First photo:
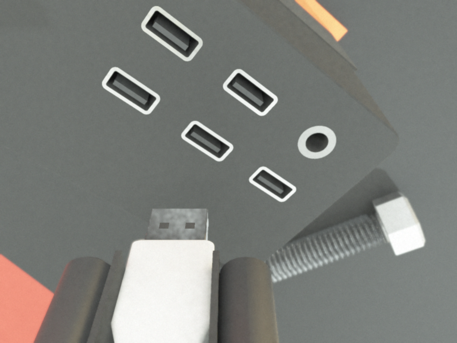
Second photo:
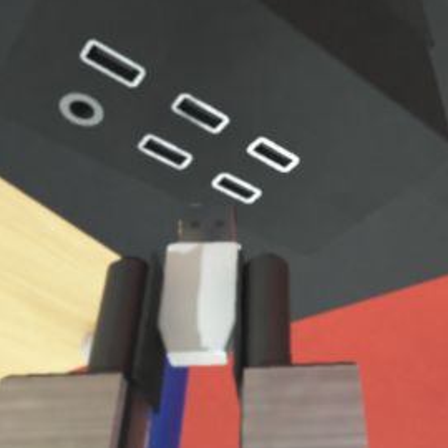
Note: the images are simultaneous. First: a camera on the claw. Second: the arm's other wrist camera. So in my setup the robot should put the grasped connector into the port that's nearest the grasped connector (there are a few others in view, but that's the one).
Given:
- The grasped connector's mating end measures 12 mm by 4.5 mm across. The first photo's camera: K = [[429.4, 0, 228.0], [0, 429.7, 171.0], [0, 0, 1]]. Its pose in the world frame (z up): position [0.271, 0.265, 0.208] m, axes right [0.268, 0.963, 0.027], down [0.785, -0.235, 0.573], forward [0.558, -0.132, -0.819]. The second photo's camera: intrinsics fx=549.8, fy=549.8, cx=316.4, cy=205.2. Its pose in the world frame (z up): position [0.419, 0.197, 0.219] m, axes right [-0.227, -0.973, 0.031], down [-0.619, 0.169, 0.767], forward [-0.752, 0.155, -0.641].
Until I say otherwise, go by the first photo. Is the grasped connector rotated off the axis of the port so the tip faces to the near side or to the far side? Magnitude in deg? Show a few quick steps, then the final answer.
If it were straight, the grasped connector would be seen about 41° from end-on
It's seen about 40° from end-on
Its tail end leans 41 - 40 = 1° to the near side, so its tip points to the far side
Answer: 1° to the far side
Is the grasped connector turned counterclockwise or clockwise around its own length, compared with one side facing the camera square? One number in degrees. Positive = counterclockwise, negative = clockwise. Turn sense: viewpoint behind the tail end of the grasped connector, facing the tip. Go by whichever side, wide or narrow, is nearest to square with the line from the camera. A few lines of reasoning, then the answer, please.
Across its tip, its midline runs from [152, 216] to [208, 216]
Square to the camera, that would run from [152, 212] to [207, 219]
So it's rolled about 10° counterclockwise
Answer: 10
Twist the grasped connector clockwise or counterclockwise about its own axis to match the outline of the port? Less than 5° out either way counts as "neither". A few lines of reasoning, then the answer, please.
Across its tip, its midline runs from [152, 216] to [208, 216]
Matched to the port, that would run from [157, 202] to [202, 229]
So it's rolled about 39° counterclockwise
Answer: clockwise
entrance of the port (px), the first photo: [207, 141]
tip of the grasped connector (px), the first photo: [180, 216]
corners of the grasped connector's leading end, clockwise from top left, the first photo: [151, 208], [207, 208], [208, 224], [153, 224]
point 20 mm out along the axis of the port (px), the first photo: [206, 184]
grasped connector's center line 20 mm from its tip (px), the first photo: [169, 288]
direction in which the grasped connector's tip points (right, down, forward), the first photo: [0.00, -0.55, 0.83]
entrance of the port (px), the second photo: [200, 113]
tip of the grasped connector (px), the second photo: [209, 210]
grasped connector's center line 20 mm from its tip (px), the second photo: [203, 285]
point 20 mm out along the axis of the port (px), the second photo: [191, 167]
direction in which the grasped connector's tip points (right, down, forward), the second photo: [-0.06, -0.78, 0.62]
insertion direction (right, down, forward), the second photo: [-0.03, -0.77, 0.64]
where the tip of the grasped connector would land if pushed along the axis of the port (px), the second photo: [221, 116]
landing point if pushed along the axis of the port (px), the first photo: [187, 138]
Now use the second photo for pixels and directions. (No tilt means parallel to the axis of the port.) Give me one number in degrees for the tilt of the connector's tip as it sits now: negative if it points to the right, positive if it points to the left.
+2°
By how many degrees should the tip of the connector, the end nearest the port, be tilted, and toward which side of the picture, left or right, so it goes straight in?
2° to the right
